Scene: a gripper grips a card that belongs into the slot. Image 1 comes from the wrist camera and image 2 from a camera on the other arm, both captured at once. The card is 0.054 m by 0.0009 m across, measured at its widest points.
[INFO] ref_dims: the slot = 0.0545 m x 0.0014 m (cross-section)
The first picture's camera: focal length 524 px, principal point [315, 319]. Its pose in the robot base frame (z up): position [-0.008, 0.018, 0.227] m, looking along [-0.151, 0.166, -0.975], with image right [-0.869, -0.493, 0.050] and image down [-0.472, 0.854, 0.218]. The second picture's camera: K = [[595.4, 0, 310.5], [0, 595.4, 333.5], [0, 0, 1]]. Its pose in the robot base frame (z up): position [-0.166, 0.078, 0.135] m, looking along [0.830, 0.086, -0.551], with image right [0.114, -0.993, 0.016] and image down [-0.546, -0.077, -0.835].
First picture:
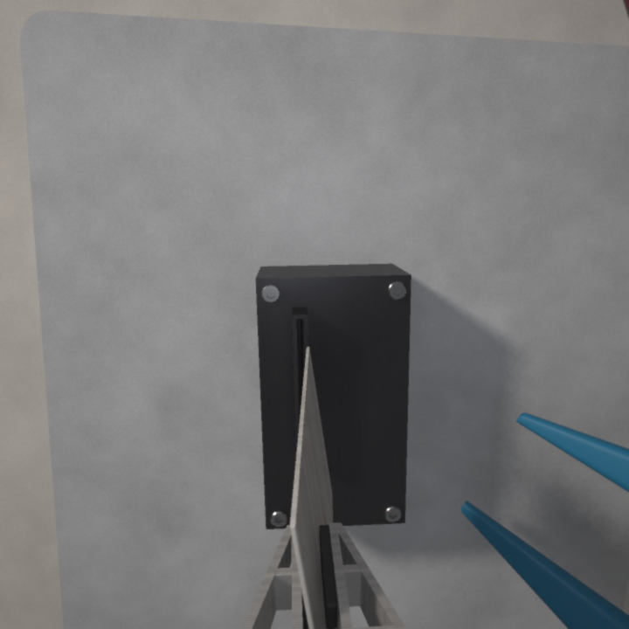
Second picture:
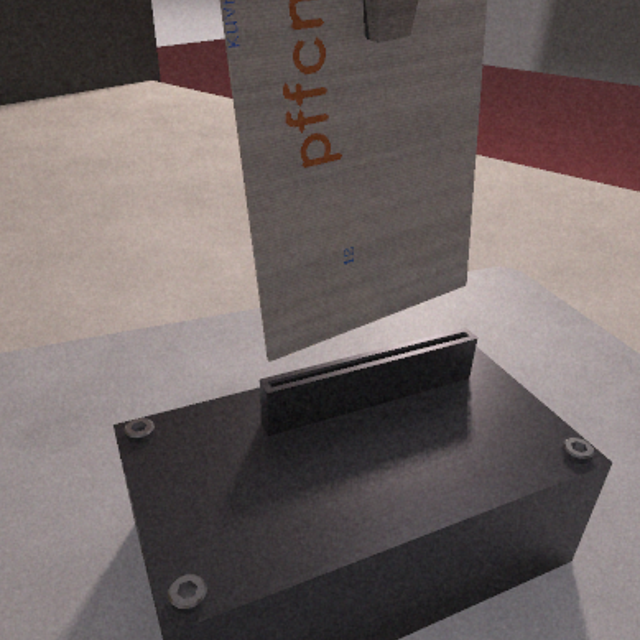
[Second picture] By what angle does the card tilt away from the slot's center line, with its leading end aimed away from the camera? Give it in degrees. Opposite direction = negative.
-1
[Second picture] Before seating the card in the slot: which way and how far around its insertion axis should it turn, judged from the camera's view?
clockwise 7°
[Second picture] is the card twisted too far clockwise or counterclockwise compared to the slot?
counterclockwise
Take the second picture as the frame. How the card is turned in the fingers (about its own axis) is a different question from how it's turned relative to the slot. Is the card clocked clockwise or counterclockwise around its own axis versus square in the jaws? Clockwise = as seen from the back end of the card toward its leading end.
Counterclockwise
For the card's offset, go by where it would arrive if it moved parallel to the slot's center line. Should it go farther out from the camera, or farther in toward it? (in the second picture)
Farther out from the camera, 7.0 mm.
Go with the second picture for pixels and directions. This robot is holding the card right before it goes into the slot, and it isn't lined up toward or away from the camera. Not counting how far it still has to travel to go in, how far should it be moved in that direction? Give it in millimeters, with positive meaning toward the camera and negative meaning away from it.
-7.0 mm
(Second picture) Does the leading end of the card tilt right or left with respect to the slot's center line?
Right
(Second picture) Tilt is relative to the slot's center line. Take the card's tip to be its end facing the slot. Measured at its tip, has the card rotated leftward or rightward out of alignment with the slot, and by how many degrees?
Rightward, 5°
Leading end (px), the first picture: [319, 422]
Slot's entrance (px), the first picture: [301, 394]
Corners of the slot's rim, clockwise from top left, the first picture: [298, 323], [302, 322], [305, 462], [301, 462]
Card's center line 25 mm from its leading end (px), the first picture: [319, 464]
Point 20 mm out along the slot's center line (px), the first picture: [303, 417]
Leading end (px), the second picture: [375, 320]
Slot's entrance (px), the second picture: [374, 357]
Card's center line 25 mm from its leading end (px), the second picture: [373, 213]
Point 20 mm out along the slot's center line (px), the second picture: [381, 286]
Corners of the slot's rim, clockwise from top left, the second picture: [273, 381], [461, 333], [464, 336], [276, 384]
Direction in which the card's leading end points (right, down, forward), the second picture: [0.07, 0.85, 0.52]
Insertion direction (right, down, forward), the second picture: [-0.02, 0.83, 0.55]
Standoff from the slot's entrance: 15.1 mm
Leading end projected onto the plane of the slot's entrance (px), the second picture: [370, 374]
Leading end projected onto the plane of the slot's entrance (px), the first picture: [317, 405]
